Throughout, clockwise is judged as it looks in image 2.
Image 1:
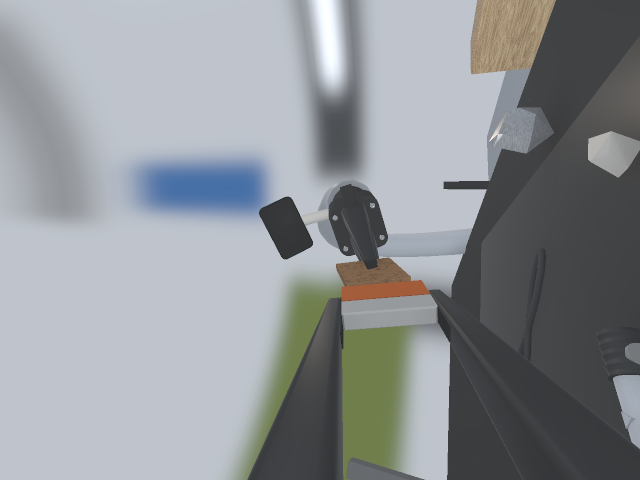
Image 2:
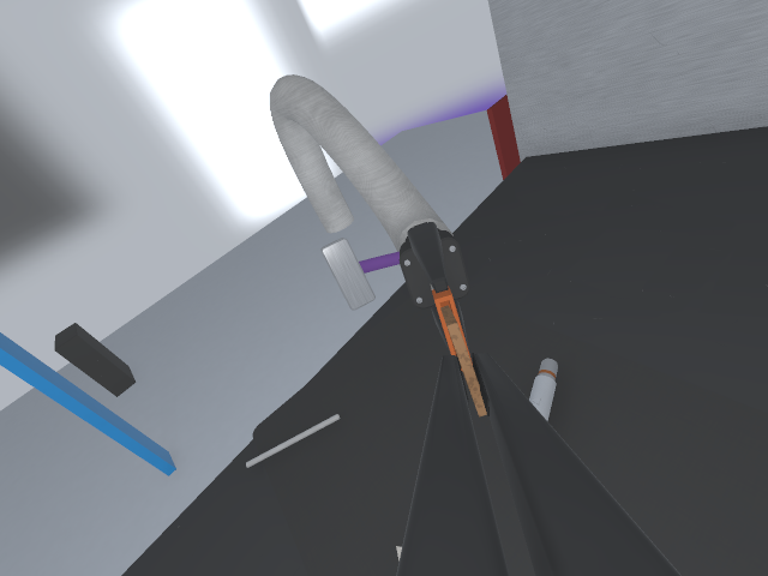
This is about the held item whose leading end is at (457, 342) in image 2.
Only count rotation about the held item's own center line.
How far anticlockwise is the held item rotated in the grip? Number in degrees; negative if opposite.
+14.7
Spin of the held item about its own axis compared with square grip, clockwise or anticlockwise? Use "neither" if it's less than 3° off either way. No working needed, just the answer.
anticlockwise
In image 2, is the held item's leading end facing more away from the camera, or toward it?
away
